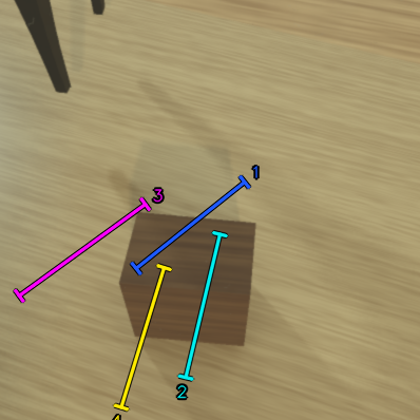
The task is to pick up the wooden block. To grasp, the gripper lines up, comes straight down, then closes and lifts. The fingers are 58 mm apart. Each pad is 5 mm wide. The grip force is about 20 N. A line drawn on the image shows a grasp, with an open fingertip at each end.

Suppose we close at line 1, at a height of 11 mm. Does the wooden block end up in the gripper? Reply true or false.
false
